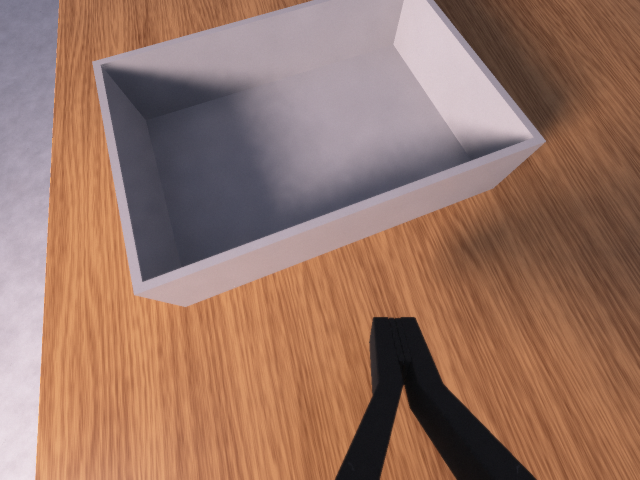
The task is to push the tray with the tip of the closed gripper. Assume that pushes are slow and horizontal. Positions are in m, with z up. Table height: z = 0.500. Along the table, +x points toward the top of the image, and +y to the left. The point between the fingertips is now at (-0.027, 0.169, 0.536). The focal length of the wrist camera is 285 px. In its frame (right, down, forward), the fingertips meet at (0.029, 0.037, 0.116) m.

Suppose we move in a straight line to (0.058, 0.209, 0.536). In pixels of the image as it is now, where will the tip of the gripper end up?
(297, 152)

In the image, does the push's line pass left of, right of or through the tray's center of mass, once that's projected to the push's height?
Left of it

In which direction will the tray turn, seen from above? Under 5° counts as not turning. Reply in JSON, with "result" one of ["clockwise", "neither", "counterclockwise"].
{"result": "clockwise"}
